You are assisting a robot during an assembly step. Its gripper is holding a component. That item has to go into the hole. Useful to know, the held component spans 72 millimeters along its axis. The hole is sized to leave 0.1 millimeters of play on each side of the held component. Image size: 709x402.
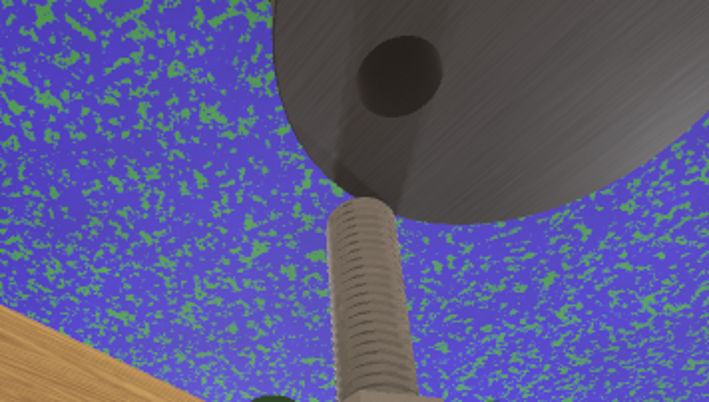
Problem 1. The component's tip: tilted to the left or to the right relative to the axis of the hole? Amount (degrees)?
right, 1°
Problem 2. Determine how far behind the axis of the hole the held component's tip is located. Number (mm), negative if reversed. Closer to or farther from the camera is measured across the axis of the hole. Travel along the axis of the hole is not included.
32
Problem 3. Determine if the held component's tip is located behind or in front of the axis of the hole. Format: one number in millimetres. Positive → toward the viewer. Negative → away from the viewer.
-32
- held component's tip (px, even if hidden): [360, 223]
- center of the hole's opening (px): [399, 78]
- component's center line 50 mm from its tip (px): [377, 397]
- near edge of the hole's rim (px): [394, 37]
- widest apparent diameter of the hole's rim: 92 px
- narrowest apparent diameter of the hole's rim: 76 px
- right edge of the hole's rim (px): [443, 66]
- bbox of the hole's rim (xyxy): [356, 35, 443, 117]
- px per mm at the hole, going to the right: 5.5
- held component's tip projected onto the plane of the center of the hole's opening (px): [360, 222]
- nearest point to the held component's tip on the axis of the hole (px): [399, 79]
